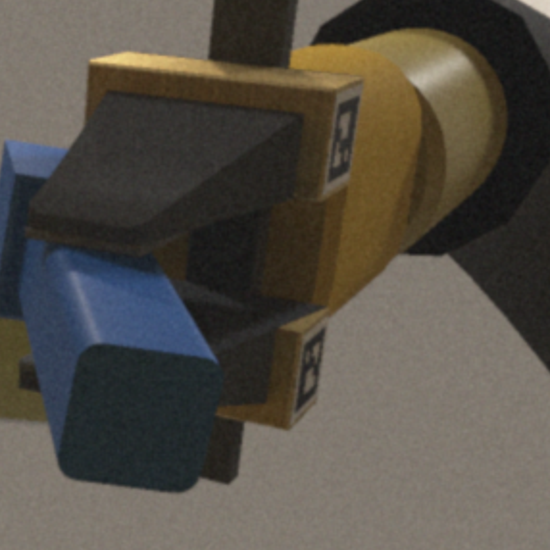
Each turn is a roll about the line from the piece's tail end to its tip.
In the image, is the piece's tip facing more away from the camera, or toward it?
Toward

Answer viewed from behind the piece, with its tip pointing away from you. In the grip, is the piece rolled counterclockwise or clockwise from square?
Counterclockwise

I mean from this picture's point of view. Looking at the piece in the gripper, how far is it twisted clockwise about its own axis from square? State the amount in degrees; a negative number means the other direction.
+7
